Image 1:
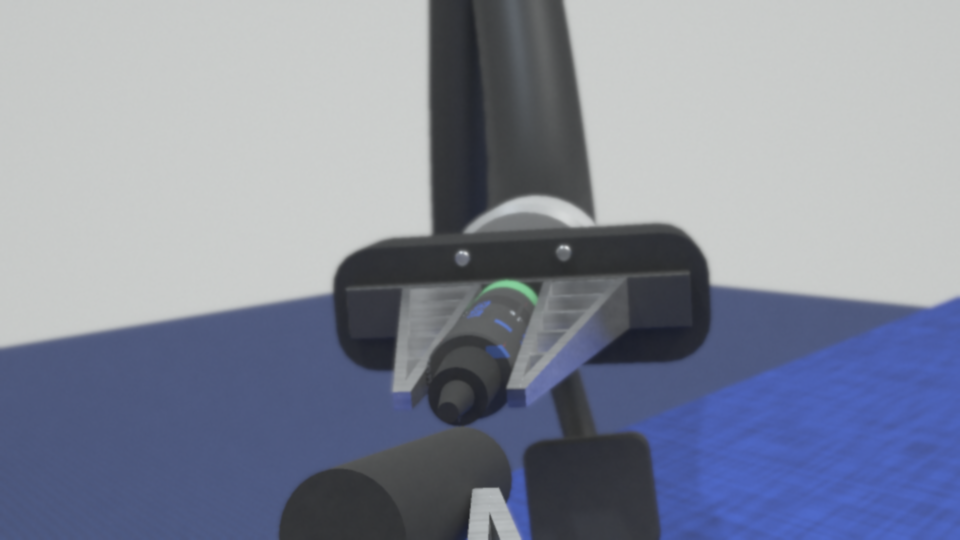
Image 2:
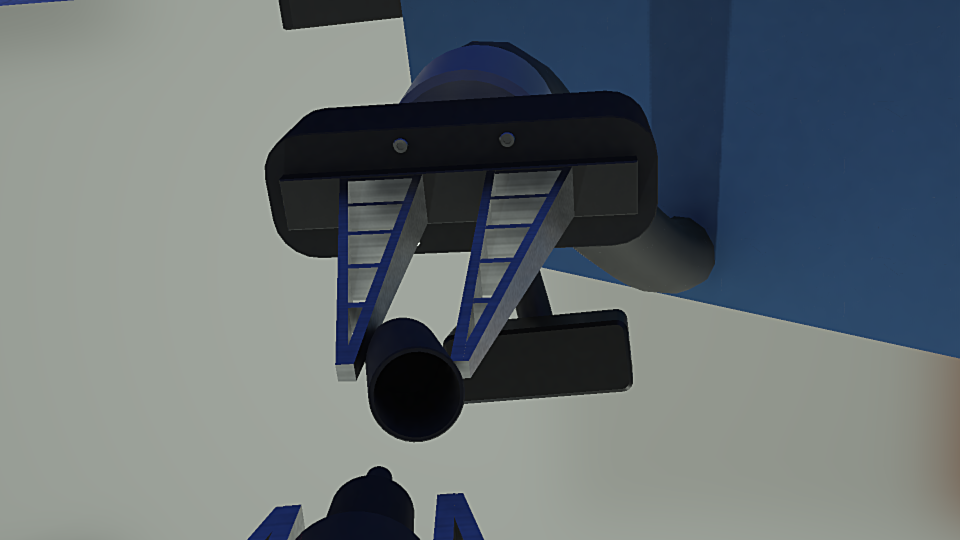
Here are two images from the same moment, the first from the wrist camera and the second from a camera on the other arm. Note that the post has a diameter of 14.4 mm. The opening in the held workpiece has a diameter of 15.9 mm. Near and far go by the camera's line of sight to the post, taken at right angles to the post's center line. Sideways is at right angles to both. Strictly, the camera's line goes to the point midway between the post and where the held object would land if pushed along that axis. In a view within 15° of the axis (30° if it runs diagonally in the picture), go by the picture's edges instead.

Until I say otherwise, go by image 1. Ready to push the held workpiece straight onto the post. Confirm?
Not yet. Swing the held workpiece's back end 13 degrees right and 6 degrees away from the camera, pivoting on its leading end. Move the held workpiece 8 mm left and 3 mm towards the camera. Then guide it straight on.
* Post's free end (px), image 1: [448, 412]
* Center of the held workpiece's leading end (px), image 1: [464, 477]
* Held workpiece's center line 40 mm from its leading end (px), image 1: [369, 525]
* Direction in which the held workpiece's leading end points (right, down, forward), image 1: [0.30, 0.06, 0.95]
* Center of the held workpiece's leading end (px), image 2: [417, 394]
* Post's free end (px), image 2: [379, 477]
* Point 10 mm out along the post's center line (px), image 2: [384, 449]
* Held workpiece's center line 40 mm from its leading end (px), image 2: [404, 360]
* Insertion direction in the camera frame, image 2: [0.01, 0.27, -0.96]
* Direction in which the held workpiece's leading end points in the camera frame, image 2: [0.14, 0.06, -0.99]
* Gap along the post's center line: 18 mm
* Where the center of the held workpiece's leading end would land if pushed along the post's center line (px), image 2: [410, 440]
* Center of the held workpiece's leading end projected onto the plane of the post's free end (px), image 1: [479, 443]
